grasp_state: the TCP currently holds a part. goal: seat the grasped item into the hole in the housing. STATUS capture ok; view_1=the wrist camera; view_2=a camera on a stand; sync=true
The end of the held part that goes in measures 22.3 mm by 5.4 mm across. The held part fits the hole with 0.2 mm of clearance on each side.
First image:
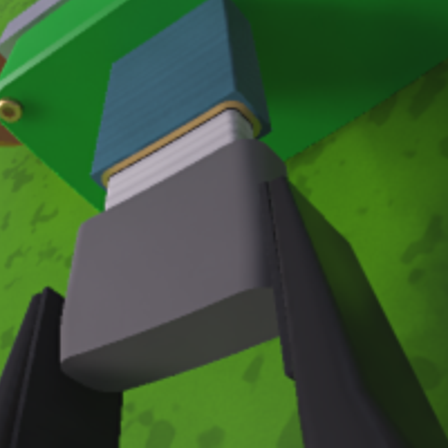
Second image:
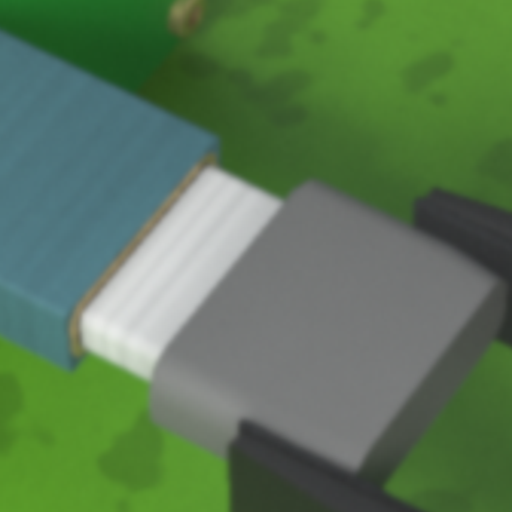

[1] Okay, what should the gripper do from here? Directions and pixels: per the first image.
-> It's lined up and straight, so guide it straight in.
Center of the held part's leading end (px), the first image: (178, 156)
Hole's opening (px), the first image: (178, 155)
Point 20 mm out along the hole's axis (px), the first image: (177, 265)
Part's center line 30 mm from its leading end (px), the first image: (176, 337)
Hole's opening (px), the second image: (145, 253)
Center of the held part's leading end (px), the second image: (146, 254)
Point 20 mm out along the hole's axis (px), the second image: (324, 343)
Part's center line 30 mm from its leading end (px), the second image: (417, 390)
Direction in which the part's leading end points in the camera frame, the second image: [-0.86, -0.44, 0.28]
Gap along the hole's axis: 0.2 mm
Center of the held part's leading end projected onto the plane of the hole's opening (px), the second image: (145, 253)
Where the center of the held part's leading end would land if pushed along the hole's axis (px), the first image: (178, 156)
